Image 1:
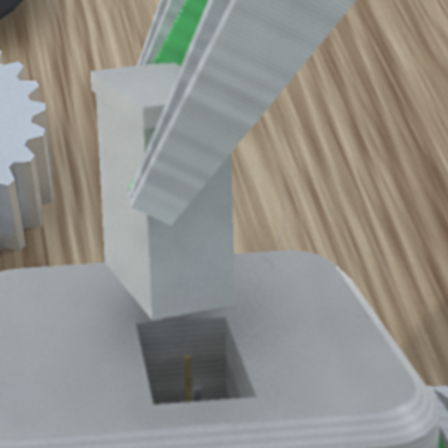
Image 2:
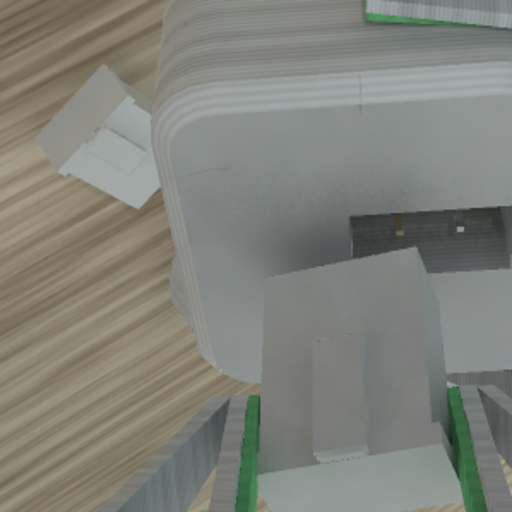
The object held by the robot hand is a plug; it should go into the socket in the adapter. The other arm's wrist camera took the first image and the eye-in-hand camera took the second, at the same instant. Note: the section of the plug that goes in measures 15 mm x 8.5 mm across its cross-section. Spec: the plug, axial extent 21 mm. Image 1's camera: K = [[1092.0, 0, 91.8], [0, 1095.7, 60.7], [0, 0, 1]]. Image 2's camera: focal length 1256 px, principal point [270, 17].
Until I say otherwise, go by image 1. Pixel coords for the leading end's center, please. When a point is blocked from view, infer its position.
[166, 285]
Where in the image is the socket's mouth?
[191, 357]
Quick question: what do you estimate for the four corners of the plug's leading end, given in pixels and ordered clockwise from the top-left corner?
[105, 264], [179, 252], [235, 307], [152, 322]
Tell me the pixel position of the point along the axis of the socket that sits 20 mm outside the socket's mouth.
[186, 156]
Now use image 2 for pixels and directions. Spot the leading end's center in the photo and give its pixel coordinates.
[352, 287]
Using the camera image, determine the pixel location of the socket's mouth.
[431, 242]
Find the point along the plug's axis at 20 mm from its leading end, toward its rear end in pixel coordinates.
[358, 477]
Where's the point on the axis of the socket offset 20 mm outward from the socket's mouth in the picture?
[452, 422]
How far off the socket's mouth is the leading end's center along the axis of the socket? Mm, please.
3.9 mm
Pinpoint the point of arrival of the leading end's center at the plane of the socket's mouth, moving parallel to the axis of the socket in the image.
[350, 256]
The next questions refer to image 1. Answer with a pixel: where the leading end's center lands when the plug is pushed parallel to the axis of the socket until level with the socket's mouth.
[168, 320]
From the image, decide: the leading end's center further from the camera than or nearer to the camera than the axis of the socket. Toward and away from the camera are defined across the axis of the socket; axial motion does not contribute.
further
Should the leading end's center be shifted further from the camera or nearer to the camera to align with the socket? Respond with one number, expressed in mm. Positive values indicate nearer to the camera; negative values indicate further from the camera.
7.8
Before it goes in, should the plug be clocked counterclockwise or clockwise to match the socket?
clockwise
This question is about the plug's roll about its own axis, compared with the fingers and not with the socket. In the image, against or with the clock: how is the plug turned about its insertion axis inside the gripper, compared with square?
against the clock
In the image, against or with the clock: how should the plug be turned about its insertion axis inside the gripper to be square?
with the clock
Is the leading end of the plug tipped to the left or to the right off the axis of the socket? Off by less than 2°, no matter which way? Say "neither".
neither
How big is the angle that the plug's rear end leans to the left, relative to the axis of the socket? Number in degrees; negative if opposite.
0
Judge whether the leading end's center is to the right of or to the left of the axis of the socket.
left
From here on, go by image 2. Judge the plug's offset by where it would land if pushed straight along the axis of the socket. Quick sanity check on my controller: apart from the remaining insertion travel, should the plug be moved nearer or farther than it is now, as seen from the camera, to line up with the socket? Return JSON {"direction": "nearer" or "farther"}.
{"direction": "nearer"}
